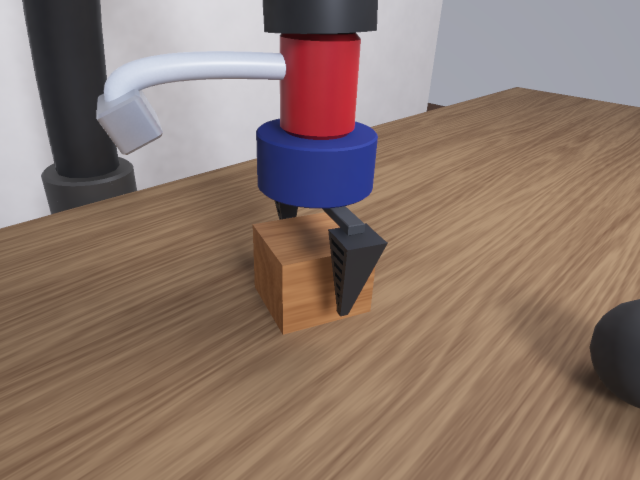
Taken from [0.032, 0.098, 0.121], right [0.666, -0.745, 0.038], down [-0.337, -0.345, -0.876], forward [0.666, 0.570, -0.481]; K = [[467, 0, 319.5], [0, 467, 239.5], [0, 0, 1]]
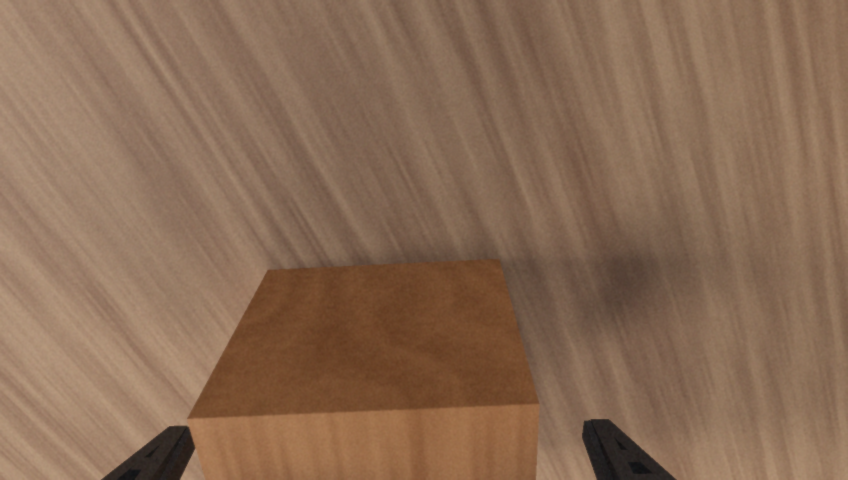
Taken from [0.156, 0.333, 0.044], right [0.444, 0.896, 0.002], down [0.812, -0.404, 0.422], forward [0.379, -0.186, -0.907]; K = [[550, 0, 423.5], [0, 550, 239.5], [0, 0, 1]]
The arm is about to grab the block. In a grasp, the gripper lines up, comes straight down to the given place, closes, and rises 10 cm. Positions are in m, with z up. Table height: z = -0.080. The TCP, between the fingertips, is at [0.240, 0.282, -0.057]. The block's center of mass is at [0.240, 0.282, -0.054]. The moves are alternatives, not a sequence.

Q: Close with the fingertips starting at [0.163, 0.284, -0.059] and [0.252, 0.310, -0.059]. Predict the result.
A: A finger hits the block on the way in.

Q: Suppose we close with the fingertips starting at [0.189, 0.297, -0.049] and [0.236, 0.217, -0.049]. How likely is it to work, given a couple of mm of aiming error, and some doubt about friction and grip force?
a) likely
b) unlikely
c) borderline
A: b

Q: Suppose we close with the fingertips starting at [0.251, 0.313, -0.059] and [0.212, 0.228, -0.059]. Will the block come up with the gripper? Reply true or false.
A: true

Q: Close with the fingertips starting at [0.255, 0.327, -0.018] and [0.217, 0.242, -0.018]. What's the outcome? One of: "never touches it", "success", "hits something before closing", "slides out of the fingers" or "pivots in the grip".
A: never touches it

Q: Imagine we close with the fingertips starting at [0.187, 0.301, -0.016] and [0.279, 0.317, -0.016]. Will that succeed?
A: No.

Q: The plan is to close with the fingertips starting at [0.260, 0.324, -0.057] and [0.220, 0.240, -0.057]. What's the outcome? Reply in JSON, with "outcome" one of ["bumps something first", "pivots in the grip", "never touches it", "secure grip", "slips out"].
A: {"outcome": "secure grip"}

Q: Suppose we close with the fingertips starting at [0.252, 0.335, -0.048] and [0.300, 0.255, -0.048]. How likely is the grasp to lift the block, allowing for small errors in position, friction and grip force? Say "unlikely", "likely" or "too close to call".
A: unlikely

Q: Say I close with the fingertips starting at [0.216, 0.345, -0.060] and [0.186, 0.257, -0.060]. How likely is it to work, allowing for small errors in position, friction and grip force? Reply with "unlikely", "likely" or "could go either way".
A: unlikely

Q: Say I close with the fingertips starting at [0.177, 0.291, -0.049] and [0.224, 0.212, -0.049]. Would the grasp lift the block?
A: No.
